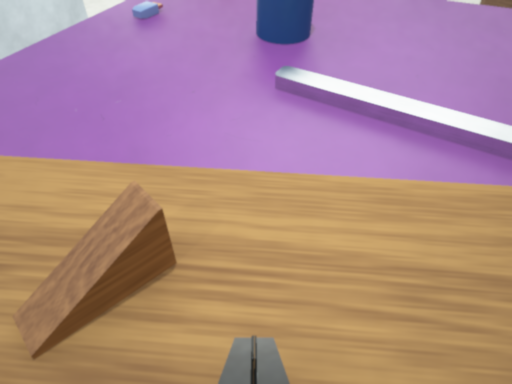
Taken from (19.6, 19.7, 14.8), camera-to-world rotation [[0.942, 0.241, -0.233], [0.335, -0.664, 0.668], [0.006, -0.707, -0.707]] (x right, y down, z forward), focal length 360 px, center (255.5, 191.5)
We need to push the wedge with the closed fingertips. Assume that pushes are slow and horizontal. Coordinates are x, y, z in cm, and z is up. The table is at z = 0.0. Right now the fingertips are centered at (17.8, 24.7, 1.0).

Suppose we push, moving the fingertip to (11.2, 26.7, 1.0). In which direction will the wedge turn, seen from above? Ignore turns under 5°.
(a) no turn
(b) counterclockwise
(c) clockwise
b
